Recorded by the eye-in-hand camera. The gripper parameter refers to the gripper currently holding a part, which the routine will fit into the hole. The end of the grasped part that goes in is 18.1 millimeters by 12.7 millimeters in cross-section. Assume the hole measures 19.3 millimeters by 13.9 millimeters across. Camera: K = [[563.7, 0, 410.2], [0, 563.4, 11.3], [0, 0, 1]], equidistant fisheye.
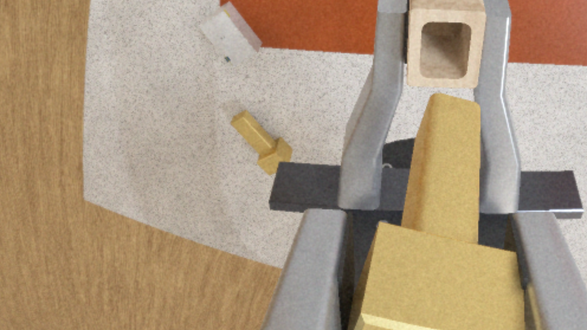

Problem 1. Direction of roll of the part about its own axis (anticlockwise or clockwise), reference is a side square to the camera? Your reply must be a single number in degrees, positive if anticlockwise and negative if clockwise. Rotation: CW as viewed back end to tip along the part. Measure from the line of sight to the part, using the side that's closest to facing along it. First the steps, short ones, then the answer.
Across its tip, its midline runs from x=422, y=118 to x=471, y=131
Square to the camera, that would run from x=421, y=123 to x=472, y=127
So it's rolled about 13° clockwise
Answer: -13

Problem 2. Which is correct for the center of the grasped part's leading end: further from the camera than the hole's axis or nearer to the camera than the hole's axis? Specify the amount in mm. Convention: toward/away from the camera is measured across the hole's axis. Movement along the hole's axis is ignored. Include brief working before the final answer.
Tip at x=446, y=125, hole at x=444, y=51
Gap along the axis ≈ 27.4 mm
Pushed straight in, it lands at x=443, y=61
Its miss has a component of 10.0 px further from the camera
Scale that way ≈ 2.9 px/mm
Offset = 10.0 / 2.9 = 3.4 mm
Answer: further, 3.4 mm

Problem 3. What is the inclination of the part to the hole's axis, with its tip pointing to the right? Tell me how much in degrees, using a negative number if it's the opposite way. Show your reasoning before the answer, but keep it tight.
Tip at x=446, y=125
50 mm back along its center line: x=430, y=295
If it were straight, that would be at x=455, y=303
The difference has a component of 24.9 px to the left
At about 5.54 px/mm, that's 24.9 / 5.54 = 4.5 mm
Its back end leans asin(4.5 / 50) = 5° that way, so its tip points to the right
Answer: 5

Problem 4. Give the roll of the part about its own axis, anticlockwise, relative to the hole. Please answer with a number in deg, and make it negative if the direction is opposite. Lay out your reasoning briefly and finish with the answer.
Across its tip, its midline runs from x=422, y=118 to x=471, y=131
Matched to the hole, that would run from x=421, y=123 to x=472, y=127
So it's rolled about 12° clockwise
Answer: -12

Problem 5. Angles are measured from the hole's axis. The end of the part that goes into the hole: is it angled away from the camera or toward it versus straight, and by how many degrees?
Away from the camera, 3°

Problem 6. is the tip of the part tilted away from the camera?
yes

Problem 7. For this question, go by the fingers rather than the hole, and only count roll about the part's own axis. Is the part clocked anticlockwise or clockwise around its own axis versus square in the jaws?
clockwise

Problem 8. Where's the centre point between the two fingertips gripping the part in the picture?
x=428, y=248

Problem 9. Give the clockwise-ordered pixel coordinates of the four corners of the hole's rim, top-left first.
x=422, y=21, x=472, y=23, x=466, y=79, x=418, y=77

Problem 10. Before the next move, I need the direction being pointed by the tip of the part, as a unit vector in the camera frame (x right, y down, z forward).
[0.11, -0.46, 0.88]
